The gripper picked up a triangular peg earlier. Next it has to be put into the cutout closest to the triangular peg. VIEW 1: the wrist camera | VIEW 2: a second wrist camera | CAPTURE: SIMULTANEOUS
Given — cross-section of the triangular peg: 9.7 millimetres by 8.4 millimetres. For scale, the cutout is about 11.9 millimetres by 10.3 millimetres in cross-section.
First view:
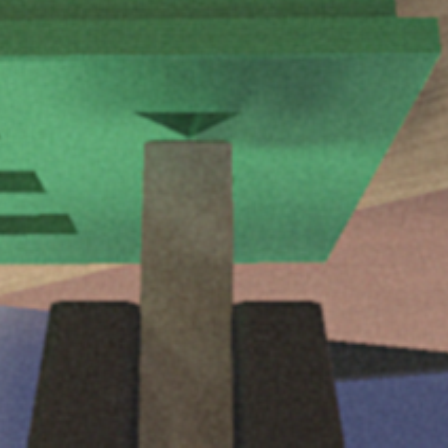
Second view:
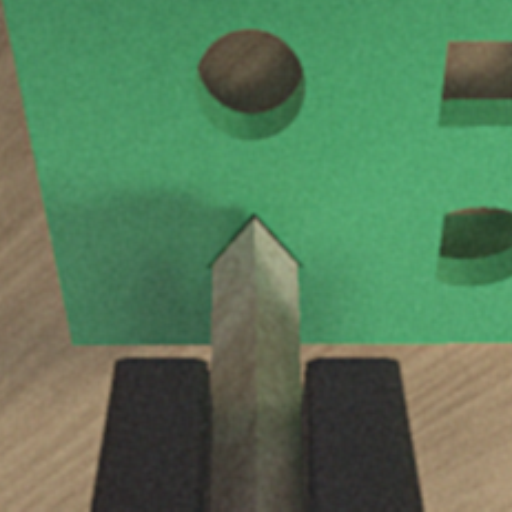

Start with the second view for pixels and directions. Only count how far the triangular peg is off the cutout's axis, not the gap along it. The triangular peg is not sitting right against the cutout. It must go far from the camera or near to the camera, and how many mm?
Far from the camera, by 3.1 mm.
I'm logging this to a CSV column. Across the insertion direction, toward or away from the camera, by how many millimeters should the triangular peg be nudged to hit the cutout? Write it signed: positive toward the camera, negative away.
-3.1
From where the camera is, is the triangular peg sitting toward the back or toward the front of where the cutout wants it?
front
